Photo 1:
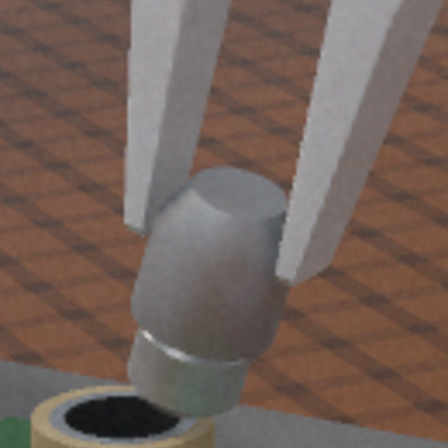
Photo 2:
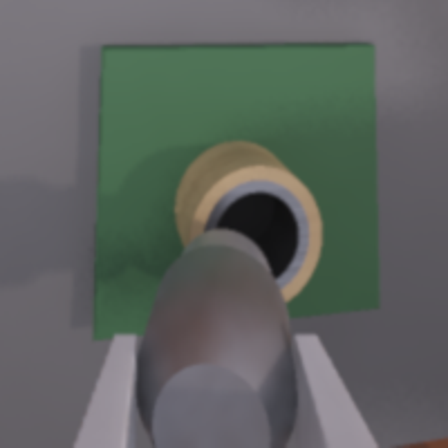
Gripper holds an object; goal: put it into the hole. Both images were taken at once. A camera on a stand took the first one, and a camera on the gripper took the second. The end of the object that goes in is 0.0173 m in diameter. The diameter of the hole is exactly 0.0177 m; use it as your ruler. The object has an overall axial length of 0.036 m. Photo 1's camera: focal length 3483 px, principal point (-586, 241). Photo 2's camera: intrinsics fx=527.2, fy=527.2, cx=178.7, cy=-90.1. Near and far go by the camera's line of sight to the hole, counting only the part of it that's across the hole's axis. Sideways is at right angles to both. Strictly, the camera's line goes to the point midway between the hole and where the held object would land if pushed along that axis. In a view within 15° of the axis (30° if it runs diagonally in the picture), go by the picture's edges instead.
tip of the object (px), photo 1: (179, 395)
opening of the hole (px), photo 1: (122, 417)
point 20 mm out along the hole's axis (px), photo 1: (120, 294)
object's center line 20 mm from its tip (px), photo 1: (212, 286)
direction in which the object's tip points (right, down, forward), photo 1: [-0.13, 0.84, 0.53]
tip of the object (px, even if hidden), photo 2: (224, 273)
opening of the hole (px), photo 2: (257, 238)
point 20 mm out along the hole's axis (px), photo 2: (298, 302)
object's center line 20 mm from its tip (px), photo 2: (218, 342)
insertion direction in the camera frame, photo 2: [-0.19, 0.10, 0.98]
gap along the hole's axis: 3.6 mm
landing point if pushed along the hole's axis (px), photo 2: (219, 262)
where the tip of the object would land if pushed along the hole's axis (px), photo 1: (179, 418)
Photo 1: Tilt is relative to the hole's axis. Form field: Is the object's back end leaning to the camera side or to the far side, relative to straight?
The back end leans 11.8° to the camera side.
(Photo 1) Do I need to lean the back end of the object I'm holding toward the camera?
No.
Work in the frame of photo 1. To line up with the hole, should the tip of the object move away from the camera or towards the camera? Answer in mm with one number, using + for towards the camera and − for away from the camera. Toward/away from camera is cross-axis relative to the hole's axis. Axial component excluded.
-0.3
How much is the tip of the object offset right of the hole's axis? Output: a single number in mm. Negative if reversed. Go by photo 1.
8.6
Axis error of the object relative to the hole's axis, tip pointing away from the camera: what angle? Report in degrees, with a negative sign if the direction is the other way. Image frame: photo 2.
12.3
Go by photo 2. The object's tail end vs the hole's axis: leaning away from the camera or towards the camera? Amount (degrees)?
12.3° towards
